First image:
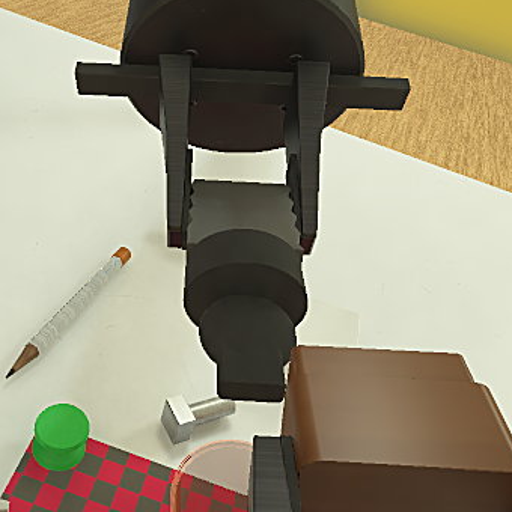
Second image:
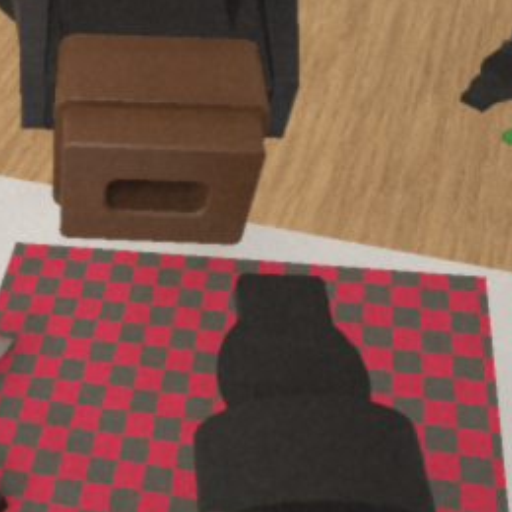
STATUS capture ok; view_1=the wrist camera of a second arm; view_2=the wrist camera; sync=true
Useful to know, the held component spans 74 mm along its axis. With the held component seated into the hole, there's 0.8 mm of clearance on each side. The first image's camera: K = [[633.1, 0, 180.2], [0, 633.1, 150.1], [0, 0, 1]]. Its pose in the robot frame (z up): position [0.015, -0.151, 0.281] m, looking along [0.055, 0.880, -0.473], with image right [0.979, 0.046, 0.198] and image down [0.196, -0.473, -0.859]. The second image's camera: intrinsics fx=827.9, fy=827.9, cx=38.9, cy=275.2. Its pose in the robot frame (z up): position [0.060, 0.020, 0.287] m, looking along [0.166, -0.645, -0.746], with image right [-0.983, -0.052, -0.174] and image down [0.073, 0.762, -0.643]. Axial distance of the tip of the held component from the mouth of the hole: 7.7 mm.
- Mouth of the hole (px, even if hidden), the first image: [368, 391]
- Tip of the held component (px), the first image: [251, 392]
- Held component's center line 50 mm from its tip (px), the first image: [241, 245]
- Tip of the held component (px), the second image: [278, 284]
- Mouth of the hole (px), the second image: [156, 198]
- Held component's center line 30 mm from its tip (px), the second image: [306, 463]
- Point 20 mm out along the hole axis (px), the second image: [161, 304]
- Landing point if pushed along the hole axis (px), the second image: [272, 246]
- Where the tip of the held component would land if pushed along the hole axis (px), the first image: [253, 424]

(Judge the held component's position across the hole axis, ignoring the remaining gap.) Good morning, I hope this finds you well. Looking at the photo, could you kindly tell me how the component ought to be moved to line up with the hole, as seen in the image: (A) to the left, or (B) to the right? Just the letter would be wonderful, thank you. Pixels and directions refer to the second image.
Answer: A

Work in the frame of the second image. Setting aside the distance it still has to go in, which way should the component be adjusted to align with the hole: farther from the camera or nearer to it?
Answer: Nearer

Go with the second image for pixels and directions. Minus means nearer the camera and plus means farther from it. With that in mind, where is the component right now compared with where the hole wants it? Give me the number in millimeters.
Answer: +14 mm

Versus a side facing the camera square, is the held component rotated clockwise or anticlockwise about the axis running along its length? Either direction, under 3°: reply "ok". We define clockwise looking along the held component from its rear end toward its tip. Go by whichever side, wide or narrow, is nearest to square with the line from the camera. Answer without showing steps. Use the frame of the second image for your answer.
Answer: Clockwise

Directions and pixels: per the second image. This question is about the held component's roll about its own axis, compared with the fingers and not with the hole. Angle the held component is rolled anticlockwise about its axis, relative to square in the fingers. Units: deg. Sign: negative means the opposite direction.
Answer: 0
